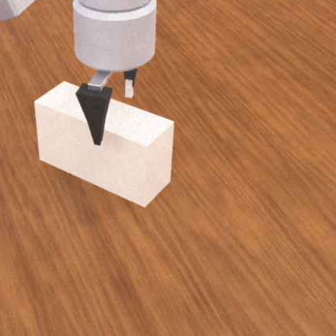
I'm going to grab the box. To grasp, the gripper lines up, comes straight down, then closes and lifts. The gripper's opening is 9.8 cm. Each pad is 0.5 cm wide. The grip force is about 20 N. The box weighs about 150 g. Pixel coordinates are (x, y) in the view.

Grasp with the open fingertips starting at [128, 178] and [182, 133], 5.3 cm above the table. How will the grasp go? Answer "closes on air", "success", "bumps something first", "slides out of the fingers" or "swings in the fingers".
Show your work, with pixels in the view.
Way in: clear.
The fingers overlap it by 2.7 cm from their tips.
Width at the pads: 5.1 cm
Once gripped, the pads press on it head-on.
Weight: about 150 g
Center of mass: [102, 141], 7.2 cm horizontally from the middle of where it's gripped
The pads can hold that.
Answer: success
